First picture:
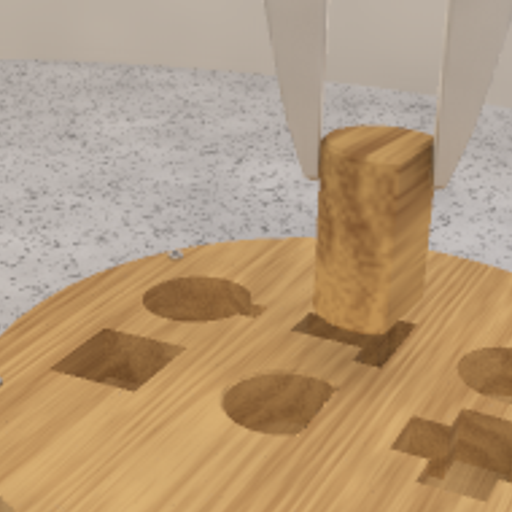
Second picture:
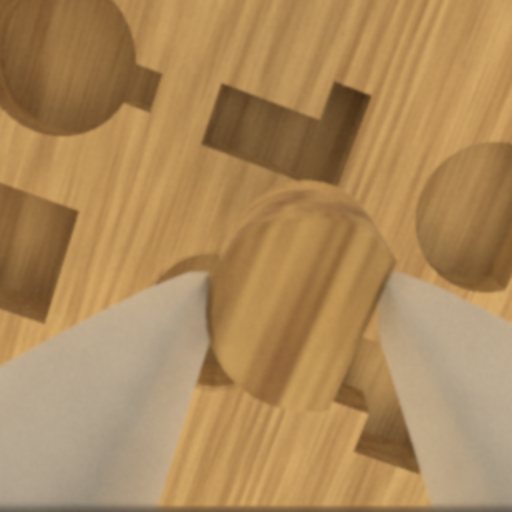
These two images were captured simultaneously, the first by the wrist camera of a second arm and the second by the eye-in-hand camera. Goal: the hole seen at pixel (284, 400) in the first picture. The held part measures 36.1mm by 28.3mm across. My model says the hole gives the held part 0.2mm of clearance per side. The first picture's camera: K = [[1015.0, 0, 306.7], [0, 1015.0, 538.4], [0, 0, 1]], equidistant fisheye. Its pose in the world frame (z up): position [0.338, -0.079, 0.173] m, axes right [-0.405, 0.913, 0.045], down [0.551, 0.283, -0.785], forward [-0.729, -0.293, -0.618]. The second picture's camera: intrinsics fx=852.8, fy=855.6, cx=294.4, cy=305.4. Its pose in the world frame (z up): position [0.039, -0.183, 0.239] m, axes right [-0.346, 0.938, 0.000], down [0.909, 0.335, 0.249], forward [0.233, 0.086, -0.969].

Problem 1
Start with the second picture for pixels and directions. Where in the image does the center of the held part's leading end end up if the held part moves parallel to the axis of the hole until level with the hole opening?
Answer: x=304, y=241
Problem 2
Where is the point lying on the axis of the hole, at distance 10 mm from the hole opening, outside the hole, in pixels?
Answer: x=210, y=333
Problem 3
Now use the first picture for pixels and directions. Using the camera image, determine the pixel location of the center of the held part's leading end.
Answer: x=372, y=309
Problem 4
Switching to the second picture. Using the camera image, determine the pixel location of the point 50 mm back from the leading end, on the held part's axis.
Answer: x=308, y=313
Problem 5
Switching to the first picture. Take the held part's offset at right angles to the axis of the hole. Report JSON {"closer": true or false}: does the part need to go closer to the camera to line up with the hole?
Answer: {"closer": true}
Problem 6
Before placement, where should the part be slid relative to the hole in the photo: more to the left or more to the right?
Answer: It should be slid more to the left.
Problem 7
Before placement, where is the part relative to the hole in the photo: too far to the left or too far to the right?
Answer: It's too far to the right.
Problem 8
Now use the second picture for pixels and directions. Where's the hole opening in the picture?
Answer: x=213, y=322
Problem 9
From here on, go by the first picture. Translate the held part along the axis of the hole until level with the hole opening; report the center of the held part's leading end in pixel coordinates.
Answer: x=367, y=371
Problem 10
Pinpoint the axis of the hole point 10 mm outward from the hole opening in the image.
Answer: x=286, y=370
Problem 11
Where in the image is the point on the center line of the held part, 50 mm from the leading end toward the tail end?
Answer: x=385, y=150
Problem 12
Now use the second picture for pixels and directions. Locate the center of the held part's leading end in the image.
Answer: x=305, y=257
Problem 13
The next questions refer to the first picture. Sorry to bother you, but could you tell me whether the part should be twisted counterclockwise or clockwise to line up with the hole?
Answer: Counterclockwise
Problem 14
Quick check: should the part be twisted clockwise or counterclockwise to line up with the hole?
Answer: counterclockwise
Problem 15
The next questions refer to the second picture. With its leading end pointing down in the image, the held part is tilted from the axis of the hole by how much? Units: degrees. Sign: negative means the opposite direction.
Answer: 0
